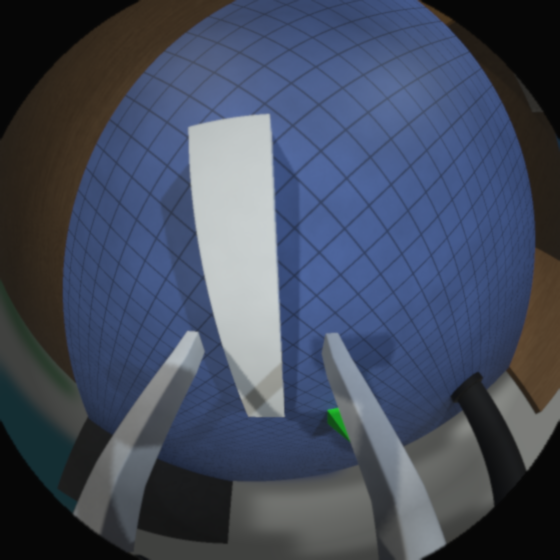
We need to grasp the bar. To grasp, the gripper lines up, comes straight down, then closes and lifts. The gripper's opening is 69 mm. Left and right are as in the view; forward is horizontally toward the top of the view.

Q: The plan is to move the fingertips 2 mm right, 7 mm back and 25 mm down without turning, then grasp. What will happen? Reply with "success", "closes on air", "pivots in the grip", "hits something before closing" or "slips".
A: success

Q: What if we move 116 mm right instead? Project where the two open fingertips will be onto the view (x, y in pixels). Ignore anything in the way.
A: (395, 337) and (459, 324)

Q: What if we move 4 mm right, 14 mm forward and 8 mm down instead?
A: (206, 315) and (331, 316)

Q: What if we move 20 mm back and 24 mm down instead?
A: (217, 339) and (313, 340)

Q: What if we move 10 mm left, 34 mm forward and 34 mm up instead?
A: (132, 332) and (326, 342)

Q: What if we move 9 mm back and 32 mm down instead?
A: (217, 321) and (313, 322)

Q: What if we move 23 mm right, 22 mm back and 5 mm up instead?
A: (243, 374) and (354, 370)

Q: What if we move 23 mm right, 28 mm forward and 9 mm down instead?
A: (236, 292) and (366, 291)

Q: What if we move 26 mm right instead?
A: (246, 345) and (366, 340)
